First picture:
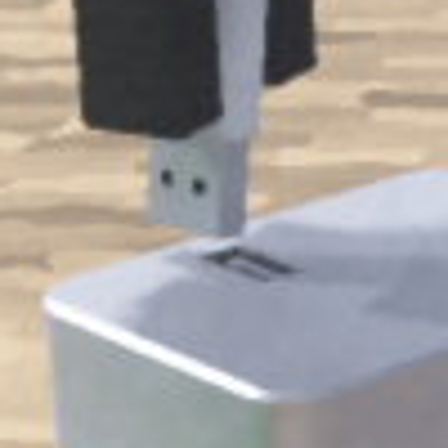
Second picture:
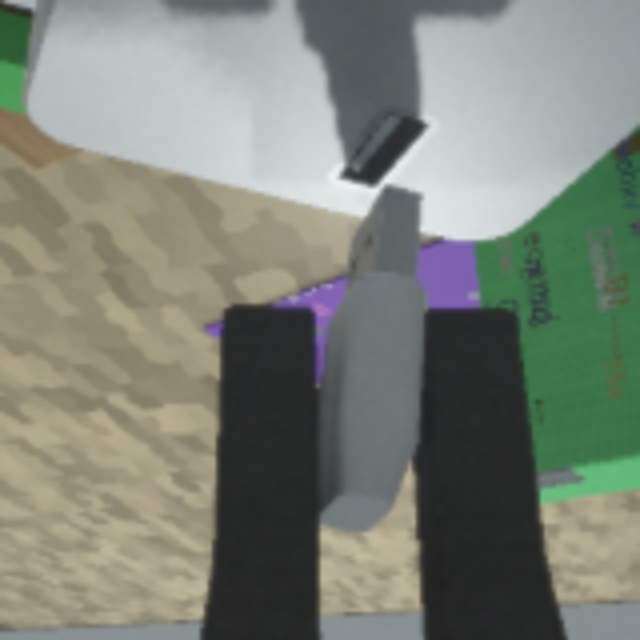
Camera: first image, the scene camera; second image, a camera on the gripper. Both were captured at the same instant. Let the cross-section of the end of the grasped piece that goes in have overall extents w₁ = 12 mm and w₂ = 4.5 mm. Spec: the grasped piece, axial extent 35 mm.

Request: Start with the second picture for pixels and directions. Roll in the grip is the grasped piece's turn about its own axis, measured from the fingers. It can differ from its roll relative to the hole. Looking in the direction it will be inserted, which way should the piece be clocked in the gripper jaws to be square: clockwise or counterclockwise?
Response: Counterclockwise

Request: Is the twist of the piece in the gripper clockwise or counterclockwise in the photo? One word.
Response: clockwise

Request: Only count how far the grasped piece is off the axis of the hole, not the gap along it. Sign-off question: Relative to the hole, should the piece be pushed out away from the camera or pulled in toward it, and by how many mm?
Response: In toward the camera, 6.6 mm

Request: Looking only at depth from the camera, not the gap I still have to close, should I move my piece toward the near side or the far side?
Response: Toward the near side.

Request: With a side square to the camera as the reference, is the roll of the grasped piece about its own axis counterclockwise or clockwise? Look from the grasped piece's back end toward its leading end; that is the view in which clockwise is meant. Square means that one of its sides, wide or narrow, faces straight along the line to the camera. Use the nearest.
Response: clockwise

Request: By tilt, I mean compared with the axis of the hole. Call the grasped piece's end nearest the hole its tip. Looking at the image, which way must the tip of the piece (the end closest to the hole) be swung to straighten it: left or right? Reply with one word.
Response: left

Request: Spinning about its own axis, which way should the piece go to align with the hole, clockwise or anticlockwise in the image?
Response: It should go clockwise.

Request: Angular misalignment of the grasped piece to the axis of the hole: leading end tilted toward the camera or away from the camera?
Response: away

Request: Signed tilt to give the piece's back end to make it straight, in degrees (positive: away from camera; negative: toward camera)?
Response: +4°
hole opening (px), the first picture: [250, 264]
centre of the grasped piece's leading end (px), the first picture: [195, 227]
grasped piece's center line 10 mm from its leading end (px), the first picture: [199, 143]
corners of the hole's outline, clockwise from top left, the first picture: [199, 257], [236, 245], [301, 271], [264, 283]
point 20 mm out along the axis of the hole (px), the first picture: [238, 101]
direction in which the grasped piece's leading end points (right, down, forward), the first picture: [-0.09, 0.98, 0.18]
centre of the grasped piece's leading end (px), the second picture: [385, 217]
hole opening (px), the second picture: [381, 152]
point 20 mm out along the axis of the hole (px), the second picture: [389, 315]
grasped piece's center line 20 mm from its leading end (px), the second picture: [369, 374]
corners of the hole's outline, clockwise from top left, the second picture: [388, 110], [432, 123], [375, 189], [334, 178]
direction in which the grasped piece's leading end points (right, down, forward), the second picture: [0.16, -0.85, 0.51]
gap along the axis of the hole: 4.1 mm
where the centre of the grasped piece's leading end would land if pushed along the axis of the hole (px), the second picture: [384, 187]
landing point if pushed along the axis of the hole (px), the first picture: [197, 260]

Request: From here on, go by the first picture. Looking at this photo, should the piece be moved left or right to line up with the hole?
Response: It should be moved right.

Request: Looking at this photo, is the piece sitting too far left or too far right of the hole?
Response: It's sitting too far left.
